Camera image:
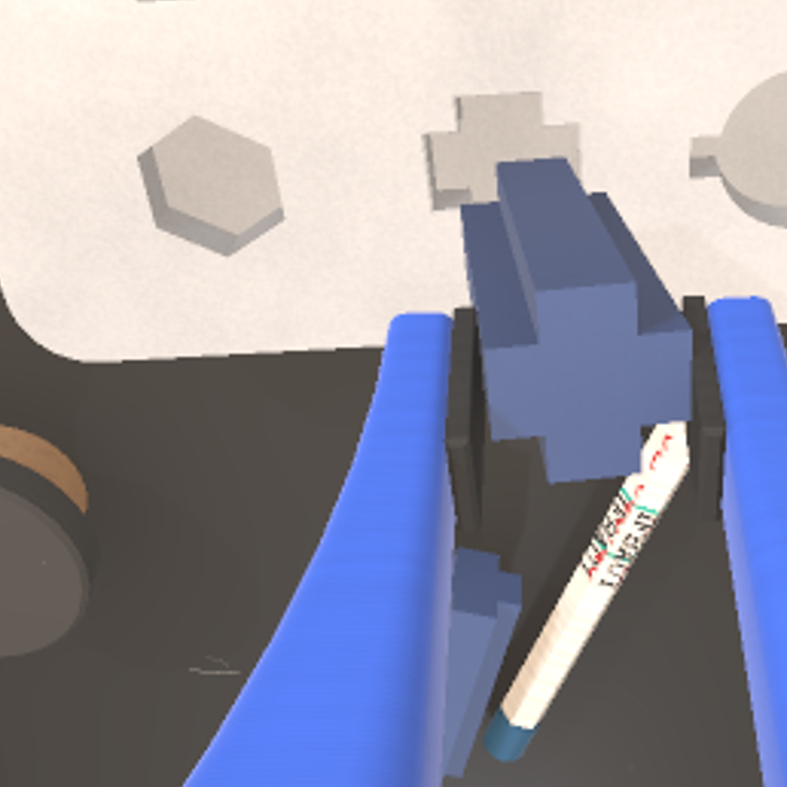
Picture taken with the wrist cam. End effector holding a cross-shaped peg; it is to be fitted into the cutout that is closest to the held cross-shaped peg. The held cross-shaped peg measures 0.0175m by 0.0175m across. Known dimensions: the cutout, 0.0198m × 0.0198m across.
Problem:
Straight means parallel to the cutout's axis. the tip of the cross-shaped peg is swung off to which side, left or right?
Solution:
left

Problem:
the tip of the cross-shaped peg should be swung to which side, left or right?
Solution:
right

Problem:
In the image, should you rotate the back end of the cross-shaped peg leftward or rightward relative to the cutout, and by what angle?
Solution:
Leftward, 5°

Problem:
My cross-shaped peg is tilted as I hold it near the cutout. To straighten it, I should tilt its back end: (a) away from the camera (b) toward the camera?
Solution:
a

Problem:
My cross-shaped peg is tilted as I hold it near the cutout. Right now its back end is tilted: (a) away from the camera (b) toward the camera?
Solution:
b

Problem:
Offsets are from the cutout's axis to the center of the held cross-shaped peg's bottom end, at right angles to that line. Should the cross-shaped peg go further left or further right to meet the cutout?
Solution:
left
